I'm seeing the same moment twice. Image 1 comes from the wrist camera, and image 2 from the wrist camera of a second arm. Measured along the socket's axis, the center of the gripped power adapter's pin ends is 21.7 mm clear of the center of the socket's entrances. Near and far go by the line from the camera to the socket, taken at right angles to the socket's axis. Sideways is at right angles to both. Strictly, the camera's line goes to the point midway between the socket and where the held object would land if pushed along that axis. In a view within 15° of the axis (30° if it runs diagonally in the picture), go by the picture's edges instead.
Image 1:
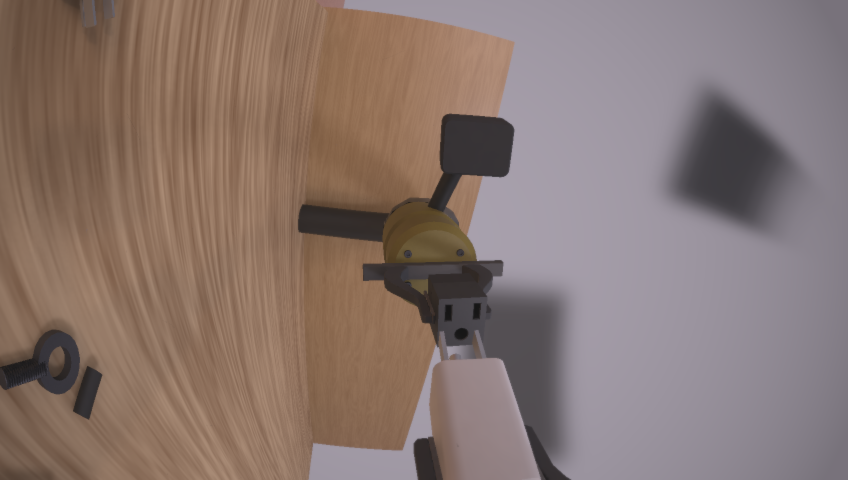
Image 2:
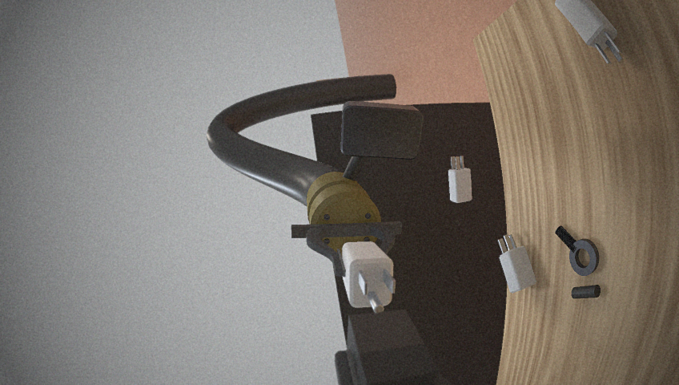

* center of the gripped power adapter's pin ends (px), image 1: (456, 346)
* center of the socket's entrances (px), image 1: (462, 322)
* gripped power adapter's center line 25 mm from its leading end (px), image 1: (467, 399)
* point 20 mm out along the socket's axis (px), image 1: (474, 346)
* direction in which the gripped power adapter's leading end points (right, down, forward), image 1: [-0.07, -0.46, 0.88]
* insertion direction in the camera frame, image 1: [-0.13, -0.26, 0.96]
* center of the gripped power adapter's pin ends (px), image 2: (379, 298)
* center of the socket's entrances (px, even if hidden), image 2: (374, 335)
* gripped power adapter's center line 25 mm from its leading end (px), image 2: (369, 280)
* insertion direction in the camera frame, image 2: [0.13, 0.26, -0.96]
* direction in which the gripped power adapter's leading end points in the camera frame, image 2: [0.08, 0.04, -1.00]
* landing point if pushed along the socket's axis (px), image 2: (393, 329)
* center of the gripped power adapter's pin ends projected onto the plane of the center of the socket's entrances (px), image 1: (445, 320)
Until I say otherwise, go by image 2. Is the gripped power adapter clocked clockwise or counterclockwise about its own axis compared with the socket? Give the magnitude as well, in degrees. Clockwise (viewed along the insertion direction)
0°
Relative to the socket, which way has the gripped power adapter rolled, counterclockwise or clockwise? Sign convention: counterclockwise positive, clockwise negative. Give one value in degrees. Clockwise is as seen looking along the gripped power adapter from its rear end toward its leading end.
0
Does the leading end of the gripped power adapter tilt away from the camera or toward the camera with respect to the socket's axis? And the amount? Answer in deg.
toward, 13°
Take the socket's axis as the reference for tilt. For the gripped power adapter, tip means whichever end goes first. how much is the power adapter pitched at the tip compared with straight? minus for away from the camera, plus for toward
+13°
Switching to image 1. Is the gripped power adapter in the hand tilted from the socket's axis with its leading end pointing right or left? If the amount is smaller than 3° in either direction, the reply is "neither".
right
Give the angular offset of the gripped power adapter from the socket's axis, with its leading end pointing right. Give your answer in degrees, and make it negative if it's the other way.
8
